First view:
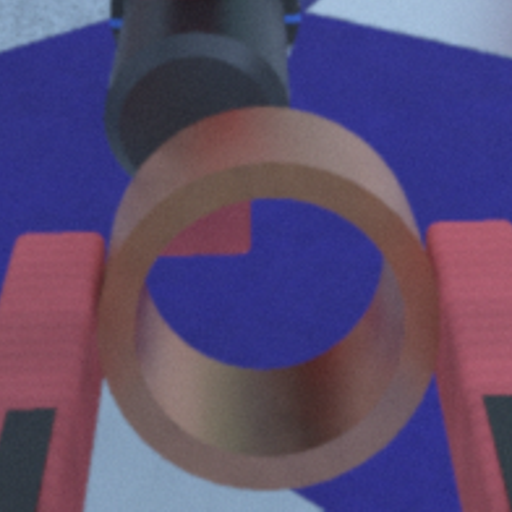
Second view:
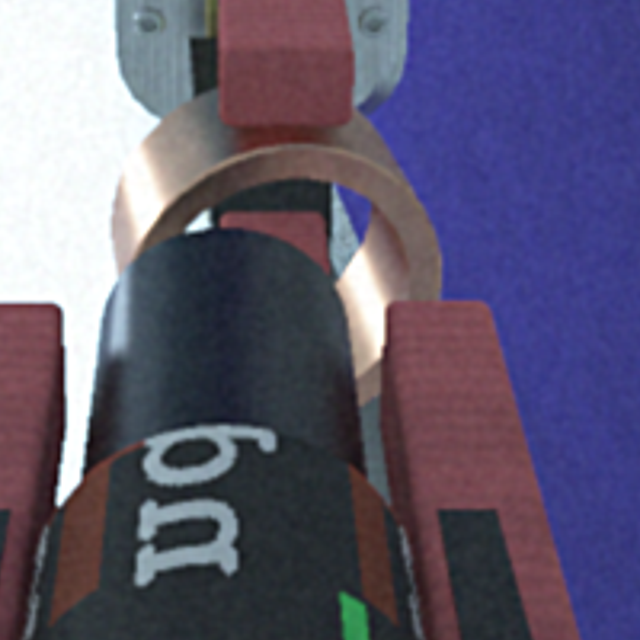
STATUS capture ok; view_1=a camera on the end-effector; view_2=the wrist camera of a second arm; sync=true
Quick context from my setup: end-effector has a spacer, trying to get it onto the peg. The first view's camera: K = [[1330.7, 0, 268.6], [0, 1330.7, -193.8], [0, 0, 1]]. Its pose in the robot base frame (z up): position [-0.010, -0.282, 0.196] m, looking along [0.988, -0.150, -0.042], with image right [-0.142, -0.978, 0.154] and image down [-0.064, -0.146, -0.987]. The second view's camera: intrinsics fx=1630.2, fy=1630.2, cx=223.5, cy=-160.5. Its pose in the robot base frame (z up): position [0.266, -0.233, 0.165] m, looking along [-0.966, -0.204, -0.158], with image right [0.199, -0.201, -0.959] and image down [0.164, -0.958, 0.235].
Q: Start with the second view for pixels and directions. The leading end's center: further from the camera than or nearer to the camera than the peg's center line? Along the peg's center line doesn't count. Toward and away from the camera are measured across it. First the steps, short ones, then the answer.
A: The second view: leading end at [286, 294], peg at [223, 324]
The first view: leading end at [263, 254], peg at [196, 127]
Let g be the gap along the axis, d the offset away from the second view's camera, and s the offset to the right in the second view
s ≈ 5.8 mm
In the second view it looks 2.8 mm out along the axis: 0.56 g - 0.83 d + 0.03 s = 2.8
In the first view it looks 7.8 mm across the axis (right is positive): 1.0 d + 0.06 s = 7.8
Solving: g = 15.7 mm, d = 7.5 mm
Answer: further

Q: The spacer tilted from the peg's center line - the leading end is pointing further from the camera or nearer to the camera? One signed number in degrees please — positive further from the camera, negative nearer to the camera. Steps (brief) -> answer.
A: Leading end at [286, 294]
10 mm back along its center line: [266, 242]
If it were straight, that would be at [282, 239]
The difference has a component of 2.1 px further from the camera
At about 8.6 px/mm, that's 2.1 / 8.6 = 0.2 mm
Its rear end leans asin(0.2 / 10) = 1° that way, so its leading end points nearer to the camera
Answer: -1

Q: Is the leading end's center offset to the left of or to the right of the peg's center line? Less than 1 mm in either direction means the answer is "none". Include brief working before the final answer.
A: Leading end at [286, 294], peg at [223, 324]
Gap along the axis ≈ 15.8 mm
Pushed straight on, it lands at [292, 396]
Its miss has a component of 66.3 px to the right
Scale that way ≈ 11.53 px/mm
Offset = 66.3 / 11.53 = 5.8 mm
Answer: right

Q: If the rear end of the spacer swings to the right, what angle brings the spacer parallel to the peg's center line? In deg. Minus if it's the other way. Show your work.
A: Leading end at [286, 294]
10 mm back along its center line: [266, 242]
If it were straight, that would be at [282, 239]
The difference has a component of 16.2 px to the left
At about 9.76 px/mm, that's 16.2 / 9.76 = 1.7 mm
Its rear end leans asin(1.7 / 10) = 10° that way, so its leading end points to the right
Answer: 10
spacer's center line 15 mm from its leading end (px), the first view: [269, 326]
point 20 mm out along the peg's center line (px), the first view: [189, 228]
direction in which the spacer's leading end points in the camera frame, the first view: [-0.04, -0.10, 0.99]
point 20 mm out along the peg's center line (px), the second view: [223, 206]
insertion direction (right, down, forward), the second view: [0.00, 0.30, -0.95]
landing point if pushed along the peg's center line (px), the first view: [261, 172]
